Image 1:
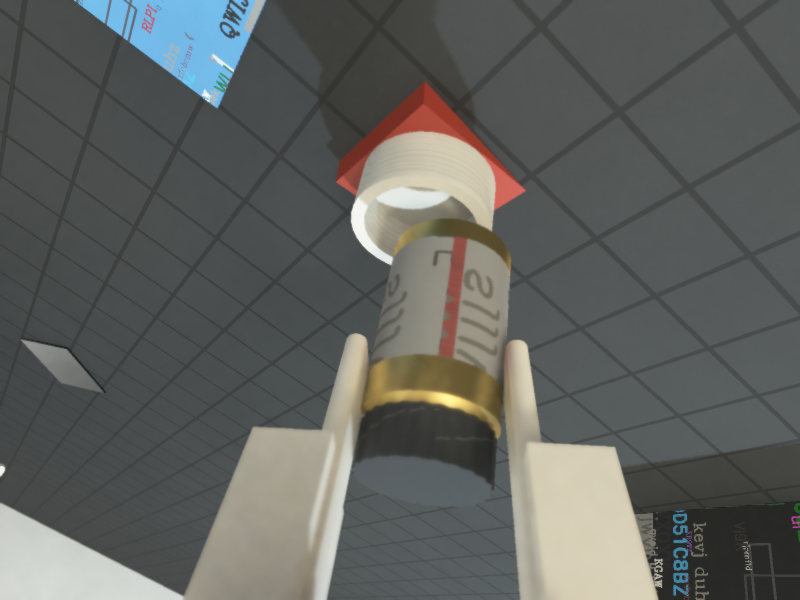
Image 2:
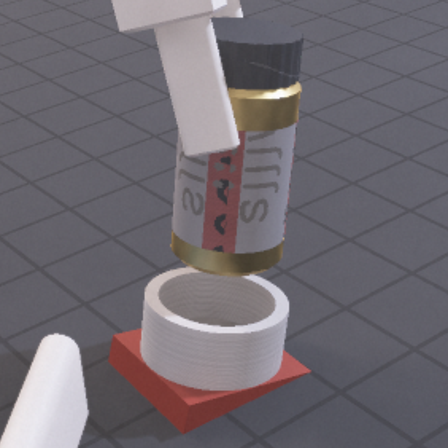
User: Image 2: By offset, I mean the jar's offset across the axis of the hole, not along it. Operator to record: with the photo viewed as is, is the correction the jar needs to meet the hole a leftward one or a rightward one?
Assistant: Leftward
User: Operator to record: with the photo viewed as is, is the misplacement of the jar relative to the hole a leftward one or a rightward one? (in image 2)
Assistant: Rightward
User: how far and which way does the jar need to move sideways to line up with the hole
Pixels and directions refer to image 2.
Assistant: 1.2 mm left
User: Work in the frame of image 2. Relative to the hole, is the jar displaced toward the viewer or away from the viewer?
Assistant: Away from the viewer
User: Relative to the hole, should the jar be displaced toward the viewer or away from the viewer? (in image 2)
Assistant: Toward the viewer
